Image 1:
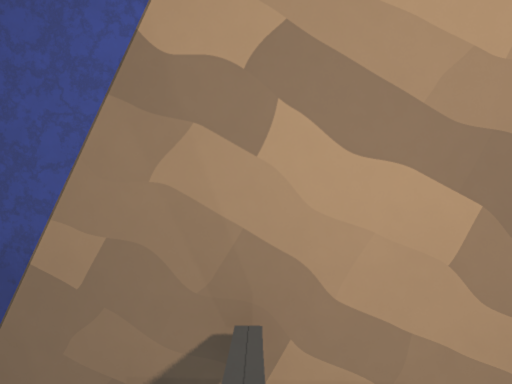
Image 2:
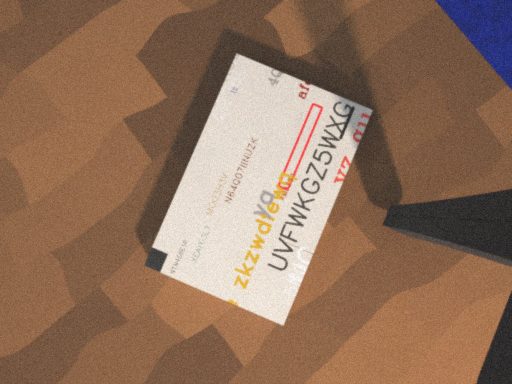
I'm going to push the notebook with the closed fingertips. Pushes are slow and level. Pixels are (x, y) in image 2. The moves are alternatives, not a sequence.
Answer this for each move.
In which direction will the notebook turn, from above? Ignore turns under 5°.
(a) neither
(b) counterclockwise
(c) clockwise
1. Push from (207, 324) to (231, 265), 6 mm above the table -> a
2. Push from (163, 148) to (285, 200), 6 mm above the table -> a
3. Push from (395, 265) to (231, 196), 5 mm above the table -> c
